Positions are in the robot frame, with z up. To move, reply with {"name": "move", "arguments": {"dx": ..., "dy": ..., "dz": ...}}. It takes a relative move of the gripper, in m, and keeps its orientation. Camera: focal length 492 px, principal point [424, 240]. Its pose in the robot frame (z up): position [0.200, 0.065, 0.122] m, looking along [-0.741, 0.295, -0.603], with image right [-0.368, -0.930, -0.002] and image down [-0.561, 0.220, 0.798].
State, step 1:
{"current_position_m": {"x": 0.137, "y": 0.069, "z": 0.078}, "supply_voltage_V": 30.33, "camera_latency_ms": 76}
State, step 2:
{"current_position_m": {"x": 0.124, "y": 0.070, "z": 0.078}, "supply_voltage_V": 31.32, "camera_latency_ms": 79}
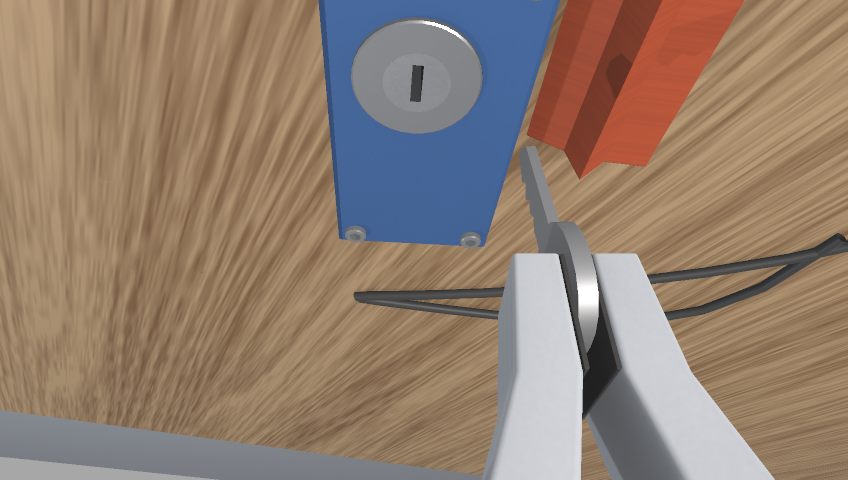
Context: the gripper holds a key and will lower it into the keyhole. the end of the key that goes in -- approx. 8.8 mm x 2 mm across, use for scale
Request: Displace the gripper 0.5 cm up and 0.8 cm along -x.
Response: {"name": "move", "arguments": {"dx": -0.008, "dy": 0.000, "dz": 0.005}}

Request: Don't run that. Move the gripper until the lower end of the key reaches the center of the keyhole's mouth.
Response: {"name": "move", "arguments": {"dx": 0.016, "dy": 0.018, "dz": -0.013}}
